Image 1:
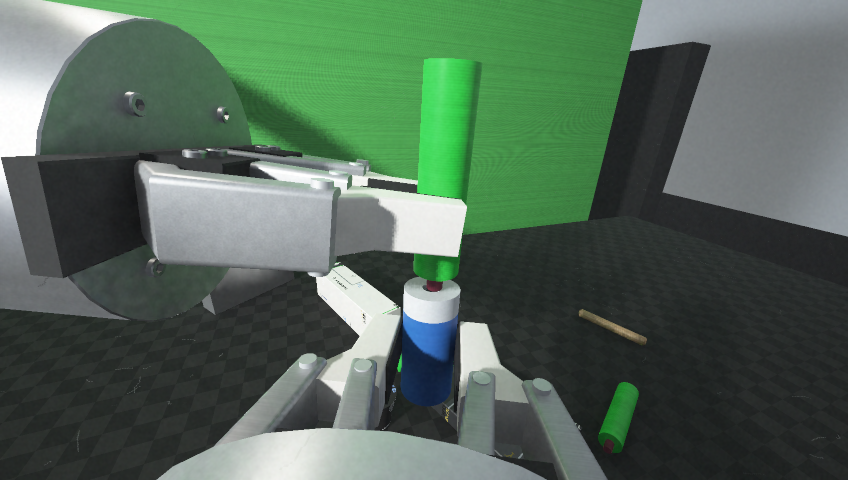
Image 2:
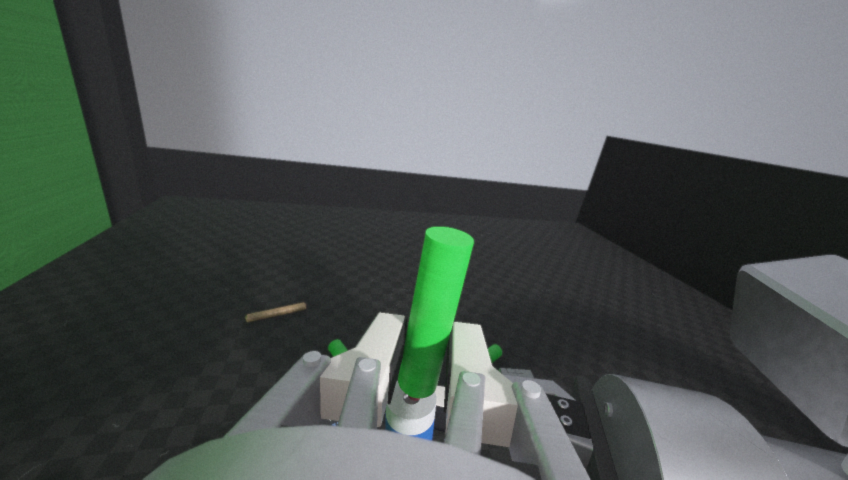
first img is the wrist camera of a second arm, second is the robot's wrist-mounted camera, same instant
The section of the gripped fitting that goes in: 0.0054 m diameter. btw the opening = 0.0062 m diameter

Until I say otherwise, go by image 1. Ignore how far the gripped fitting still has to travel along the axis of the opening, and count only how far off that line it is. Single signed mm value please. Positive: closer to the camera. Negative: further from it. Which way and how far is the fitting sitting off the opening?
1.0
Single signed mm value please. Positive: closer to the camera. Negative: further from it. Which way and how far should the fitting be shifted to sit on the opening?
-1.0
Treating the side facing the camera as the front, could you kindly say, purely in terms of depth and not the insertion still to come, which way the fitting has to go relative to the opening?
Toward the back
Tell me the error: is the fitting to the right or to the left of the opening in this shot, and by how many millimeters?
To the right, 0.7 millimeters
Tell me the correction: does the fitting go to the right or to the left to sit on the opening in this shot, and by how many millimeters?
To the left, 0.7 millimeters
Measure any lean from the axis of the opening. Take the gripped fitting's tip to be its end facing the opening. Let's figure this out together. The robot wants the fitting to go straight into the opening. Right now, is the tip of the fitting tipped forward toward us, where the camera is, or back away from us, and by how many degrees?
Back away from us, 6 degrees.
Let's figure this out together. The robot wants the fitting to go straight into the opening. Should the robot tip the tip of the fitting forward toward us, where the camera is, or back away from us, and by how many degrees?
Forward toward us, 6 degrees.
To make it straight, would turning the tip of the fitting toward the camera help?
Yes
